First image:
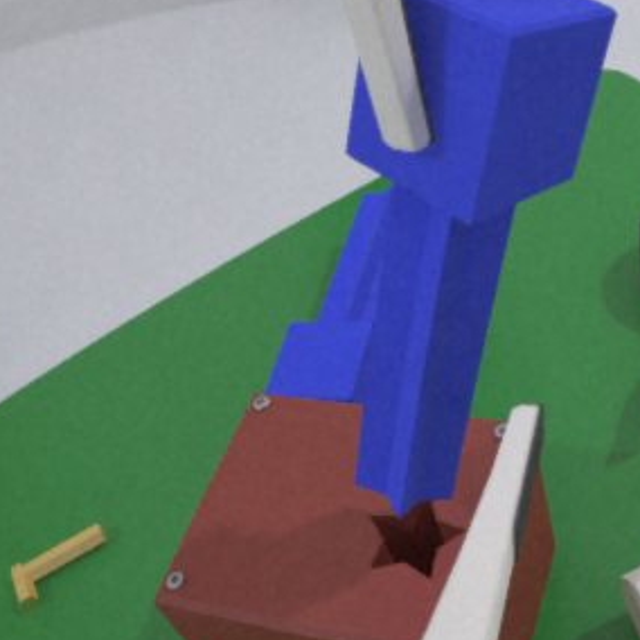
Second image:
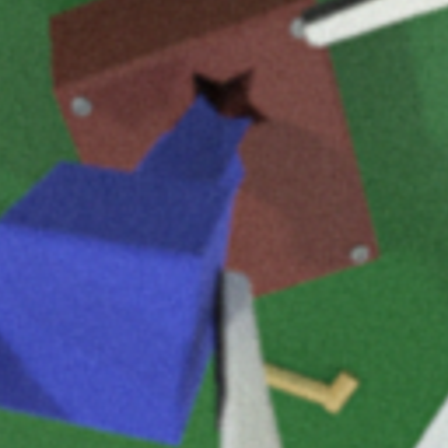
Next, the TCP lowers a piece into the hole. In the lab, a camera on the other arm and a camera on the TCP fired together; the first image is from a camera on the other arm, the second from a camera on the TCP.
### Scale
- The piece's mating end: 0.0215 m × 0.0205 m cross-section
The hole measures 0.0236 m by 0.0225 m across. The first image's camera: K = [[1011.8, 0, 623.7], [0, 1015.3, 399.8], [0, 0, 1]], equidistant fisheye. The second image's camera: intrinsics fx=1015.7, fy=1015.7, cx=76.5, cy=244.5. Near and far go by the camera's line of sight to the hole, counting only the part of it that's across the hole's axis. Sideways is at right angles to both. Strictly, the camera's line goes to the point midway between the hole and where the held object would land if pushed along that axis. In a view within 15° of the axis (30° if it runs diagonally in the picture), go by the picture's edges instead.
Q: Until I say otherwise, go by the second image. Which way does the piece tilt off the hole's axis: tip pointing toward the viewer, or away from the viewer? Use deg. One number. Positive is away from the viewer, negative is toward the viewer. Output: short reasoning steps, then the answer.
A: Tip at (209, 141)
50 mm back along its center line: (169, 205)
If it were straight, that would be at (248, 251)
The difference has a component of 61.4 px toward the viewer
At about 4.43 px/mm, that's 61.4 / 4.43 = 13.9 mm
Its rear end leans asin(13.9 / 50) = 16° that way, so its tip points away from the viewer
Final answer: 16
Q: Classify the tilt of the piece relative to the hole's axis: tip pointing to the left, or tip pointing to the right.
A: Right
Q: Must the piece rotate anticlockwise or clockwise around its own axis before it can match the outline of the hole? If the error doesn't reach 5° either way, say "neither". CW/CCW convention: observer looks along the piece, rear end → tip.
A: Anticlockwise
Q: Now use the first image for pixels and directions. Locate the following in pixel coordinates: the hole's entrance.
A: (412, 535)
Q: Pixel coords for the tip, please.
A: (404, 481)
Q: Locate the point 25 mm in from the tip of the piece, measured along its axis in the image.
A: (418, 394)
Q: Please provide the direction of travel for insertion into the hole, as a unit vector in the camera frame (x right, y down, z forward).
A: [0.05, 0.65, 0.75]
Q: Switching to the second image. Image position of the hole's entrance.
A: (221, 109)
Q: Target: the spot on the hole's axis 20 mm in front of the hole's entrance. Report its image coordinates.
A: (235, 144)
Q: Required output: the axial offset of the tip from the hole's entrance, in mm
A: 13.4
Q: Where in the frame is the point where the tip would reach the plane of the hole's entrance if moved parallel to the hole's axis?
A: (201, 118)
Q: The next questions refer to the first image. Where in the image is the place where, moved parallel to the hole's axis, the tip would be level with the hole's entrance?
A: (417, 516)
